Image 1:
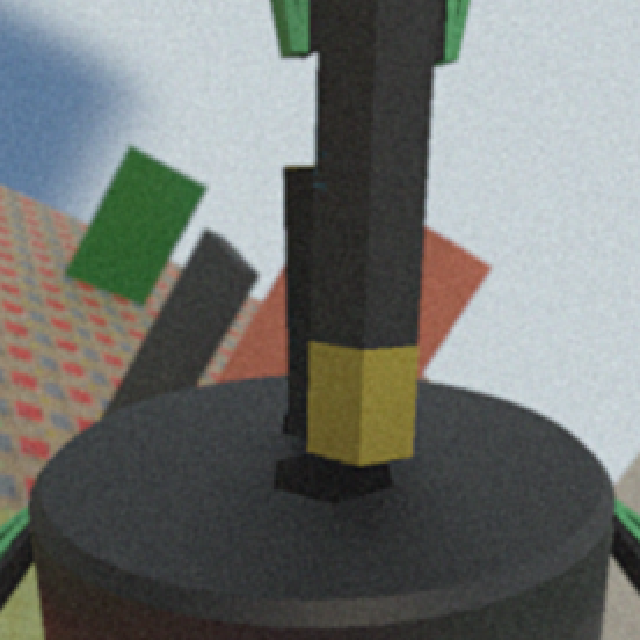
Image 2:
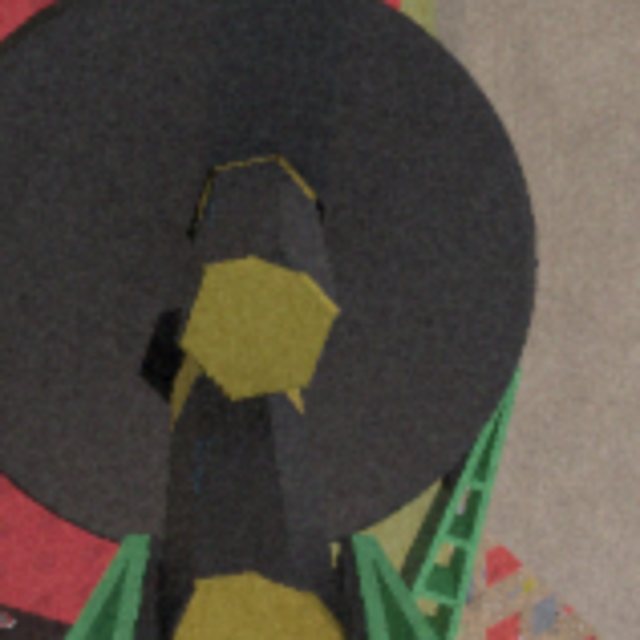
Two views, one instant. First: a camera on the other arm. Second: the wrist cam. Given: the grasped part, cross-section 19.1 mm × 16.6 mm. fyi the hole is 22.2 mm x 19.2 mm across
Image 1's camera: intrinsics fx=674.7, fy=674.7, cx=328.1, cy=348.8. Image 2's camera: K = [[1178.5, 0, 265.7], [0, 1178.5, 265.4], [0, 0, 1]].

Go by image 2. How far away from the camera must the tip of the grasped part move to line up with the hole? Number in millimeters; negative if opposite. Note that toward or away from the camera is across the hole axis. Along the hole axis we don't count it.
-0.5
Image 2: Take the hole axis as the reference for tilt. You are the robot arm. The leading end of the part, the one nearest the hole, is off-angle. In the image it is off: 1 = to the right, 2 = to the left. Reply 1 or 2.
2
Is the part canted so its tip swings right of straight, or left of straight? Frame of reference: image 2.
Left
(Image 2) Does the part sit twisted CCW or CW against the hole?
It sits twisted 4° CW.
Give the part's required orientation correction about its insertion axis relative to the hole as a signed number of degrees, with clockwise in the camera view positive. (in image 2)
-4°
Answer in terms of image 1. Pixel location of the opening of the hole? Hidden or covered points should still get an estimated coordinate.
(332, 473)
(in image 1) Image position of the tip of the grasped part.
(360, 445)
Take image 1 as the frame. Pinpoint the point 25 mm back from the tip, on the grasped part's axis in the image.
(366, 295)
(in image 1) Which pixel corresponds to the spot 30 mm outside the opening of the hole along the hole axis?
(331, 294)
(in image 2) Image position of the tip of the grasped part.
(234, 376)
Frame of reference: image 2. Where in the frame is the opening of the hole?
(206, 361)
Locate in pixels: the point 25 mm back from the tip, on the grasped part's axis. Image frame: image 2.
(238, 443)
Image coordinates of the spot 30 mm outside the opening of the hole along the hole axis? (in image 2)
(198, 440)
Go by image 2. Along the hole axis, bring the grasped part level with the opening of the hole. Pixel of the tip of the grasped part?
(234, 366)
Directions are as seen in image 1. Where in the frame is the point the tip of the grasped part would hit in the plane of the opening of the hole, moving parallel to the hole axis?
(359, 471)
